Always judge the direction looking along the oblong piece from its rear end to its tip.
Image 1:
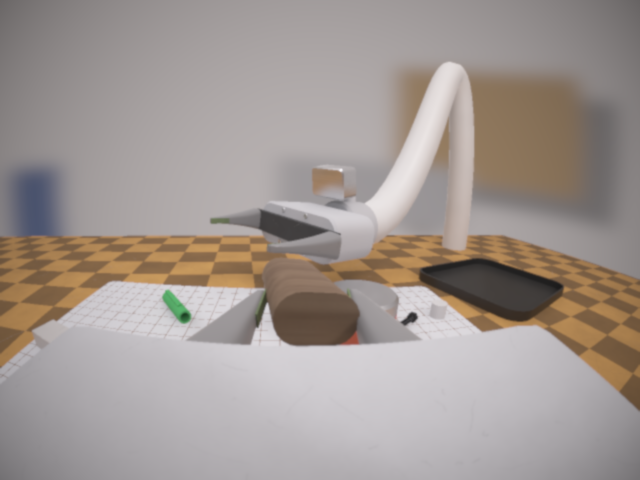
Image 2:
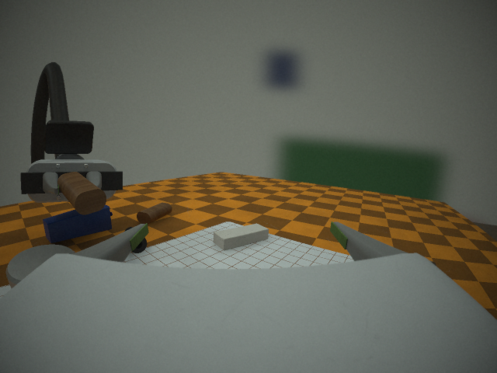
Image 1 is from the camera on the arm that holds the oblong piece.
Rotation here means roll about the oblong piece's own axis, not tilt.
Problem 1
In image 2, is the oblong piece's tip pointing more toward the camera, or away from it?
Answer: Toward
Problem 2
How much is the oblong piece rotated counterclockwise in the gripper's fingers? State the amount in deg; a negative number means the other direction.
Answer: -7
